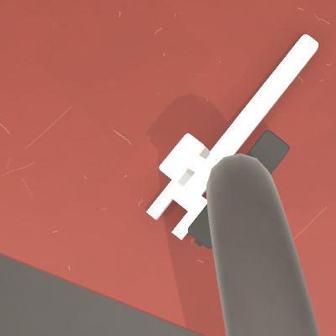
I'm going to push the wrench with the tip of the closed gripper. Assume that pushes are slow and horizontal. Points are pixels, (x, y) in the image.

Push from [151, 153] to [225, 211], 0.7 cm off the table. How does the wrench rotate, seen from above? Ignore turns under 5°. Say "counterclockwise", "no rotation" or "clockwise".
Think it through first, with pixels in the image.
In the image, it goes mostly right.
The center of mass is at [232, 140].
The push's line passes below the center of mass.
Pushing right, below the center of mass, turns it counterclockwise.
Answer: counterclockwise
